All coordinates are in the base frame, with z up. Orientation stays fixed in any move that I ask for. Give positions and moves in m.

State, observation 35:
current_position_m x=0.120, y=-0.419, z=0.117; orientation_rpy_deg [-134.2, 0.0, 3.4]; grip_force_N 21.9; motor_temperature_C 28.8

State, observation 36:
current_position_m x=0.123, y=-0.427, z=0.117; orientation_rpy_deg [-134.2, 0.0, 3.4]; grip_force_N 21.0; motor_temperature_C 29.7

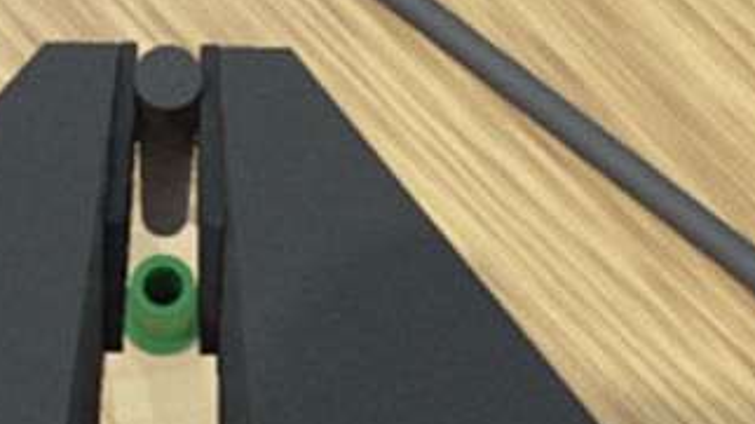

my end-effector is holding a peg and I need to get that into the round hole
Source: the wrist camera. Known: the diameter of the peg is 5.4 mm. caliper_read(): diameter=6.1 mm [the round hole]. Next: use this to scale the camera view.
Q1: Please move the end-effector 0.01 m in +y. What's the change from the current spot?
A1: x=0.000, y=0.010, z=0.000
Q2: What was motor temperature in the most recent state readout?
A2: 29.7 C
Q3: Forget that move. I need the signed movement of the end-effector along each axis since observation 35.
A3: x=0.003, y=-0.008, z=0.000
